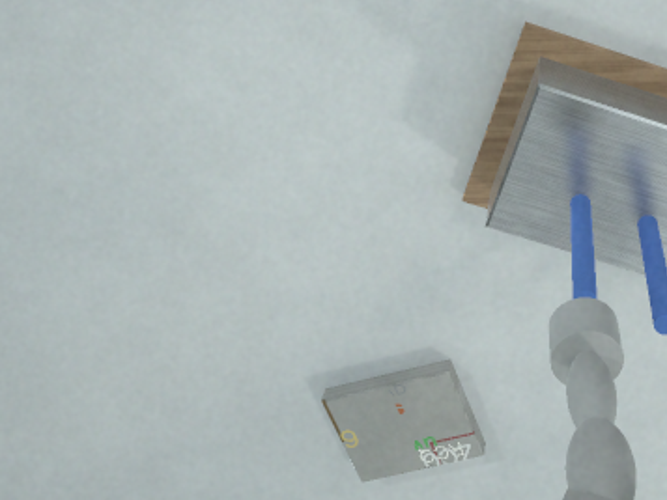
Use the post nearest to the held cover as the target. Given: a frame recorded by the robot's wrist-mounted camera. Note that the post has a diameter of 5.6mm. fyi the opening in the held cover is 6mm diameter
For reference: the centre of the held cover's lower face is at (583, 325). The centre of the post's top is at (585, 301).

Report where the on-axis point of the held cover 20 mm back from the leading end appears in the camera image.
(591, 393)
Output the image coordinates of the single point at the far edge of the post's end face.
(585, 311)
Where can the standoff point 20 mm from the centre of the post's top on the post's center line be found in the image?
(587, 362)
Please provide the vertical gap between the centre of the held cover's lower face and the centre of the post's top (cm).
1.1
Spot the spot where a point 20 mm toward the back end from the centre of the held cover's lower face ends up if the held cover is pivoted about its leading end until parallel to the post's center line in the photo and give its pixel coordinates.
(585, 393)
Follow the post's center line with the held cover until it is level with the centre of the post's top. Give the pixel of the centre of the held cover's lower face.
(581, 294)
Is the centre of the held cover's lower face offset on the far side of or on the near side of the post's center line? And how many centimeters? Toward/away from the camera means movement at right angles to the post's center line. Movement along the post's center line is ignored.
0.2 cm to the near side
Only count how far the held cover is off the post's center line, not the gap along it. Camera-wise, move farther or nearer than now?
Farther
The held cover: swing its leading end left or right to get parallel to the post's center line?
Right
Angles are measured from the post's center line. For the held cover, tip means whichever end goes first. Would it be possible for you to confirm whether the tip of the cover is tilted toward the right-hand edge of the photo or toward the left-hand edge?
It is tilted toward the left-hand edge.
